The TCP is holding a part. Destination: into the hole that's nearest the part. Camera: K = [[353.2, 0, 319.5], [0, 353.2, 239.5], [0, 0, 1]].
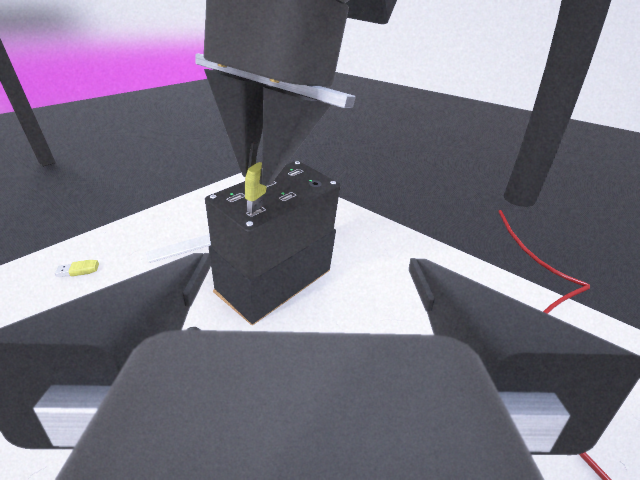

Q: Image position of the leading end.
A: (254, 208)
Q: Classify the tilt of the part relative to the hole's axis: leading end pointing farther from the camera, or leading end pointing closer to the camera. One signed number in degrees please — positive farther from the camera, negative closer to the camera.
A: 5
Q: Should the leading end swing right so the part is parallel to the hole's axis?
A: Yes
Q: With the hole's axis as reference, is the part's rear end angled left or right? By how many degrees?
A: 3° right
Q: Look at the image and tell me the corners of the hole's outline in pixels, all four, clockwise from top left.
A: (246, 213), (260, 206), (265, 209), (251, 216)
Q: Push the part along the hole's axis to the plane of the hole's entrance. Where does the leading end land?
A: (255, 212)
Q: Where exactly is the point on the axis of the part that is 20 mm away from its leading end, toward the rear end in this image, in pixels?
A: (256, 184)
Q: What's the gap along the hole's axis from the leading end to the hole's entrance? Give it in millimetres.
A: 2.9 mm
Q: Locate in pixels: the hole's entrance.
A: (256, 211)
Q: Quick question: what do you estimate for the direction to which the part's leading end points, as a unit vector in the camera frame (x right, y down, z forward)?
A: [-0.16, 0.71, 0.69]
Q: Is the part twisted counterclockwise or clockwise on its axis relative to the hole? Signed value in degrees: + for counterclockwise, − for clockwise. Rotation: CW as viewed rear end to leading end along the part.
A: 13
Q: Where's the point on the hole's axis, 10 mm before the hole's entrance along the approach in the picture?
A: (255, 199)
